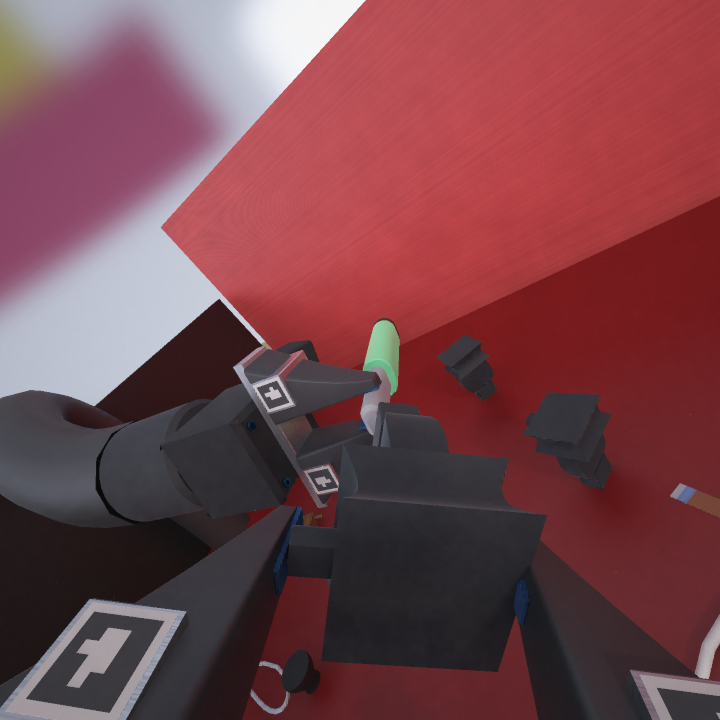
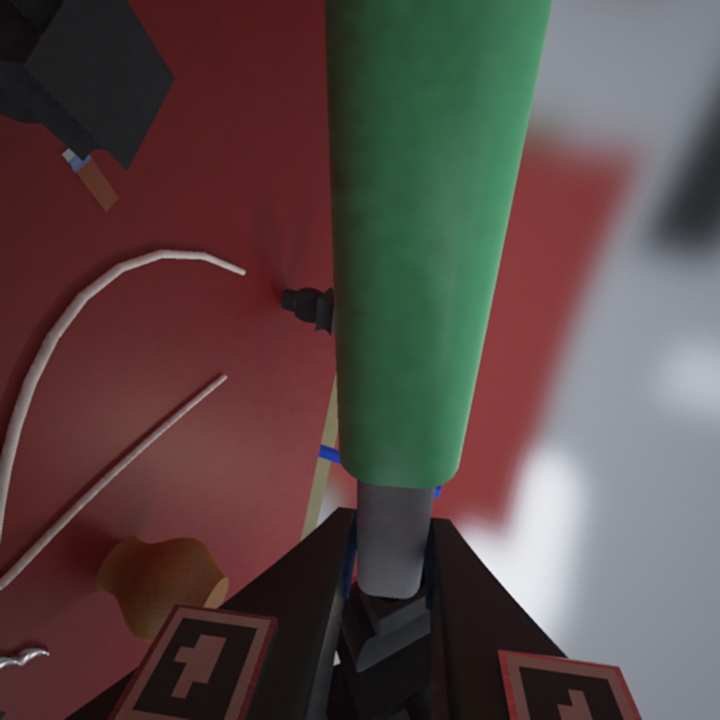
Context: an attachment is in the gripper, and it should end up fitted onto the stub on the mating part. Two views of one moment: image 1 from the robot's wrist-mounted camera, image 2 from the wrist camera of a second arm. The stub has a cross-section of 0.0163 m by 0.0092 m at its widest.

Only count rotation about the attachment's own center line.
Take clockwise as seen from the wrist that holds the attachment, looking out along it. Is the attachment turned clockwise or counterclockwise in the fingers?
Clockwise
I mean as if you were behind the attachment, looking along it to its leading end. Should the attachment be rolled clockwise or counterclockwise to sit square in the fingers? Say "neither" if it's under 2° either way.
Counterclockwise
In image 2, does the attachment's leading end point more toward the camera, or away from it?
Toward
